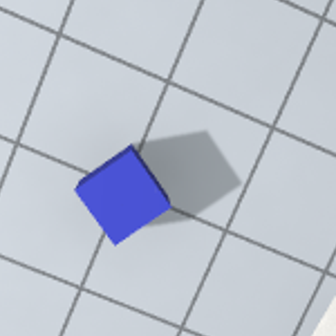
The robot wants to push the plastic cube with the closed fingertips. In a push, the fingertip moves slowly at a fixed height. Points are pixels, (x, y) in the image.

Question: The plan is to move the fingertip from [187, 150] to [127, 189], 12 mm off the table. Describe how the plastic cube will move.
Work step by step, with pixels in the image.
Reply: In the image, it goes mostly left.
The center of mass is at [123, 193].
The push's line passes through the center of mass.
Pushing left, through the center of mass, slides it with almost no turn.
Answer: It slides along with almost no turn.
